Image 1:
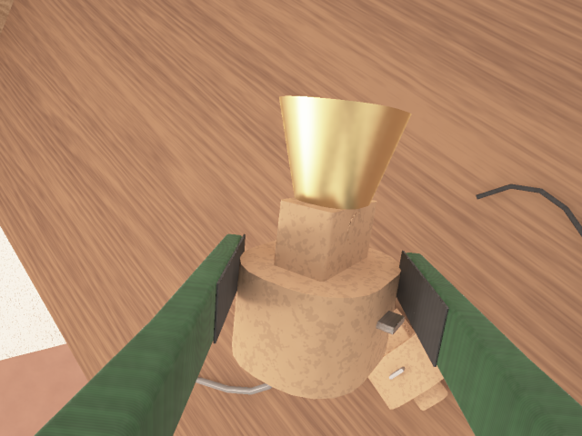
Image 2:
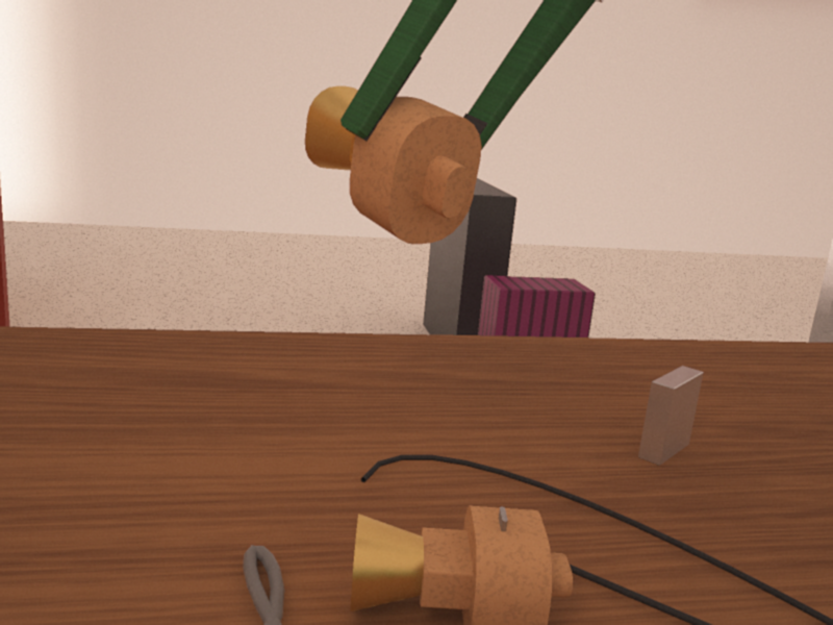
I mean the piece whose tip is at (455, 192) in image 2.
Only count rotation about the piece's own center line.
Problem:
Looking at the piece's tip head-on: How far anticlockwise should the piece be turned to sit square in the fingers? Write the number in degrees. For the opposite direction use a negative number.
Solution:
-32
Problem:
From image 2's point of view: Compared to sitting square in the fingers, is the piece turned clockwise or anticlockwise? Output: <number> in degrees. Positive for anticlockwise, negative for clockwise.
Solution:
32
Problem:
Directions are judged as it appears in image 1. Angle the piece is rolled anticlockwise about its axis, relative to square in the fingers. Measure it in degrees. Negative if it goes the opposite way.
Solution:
-32
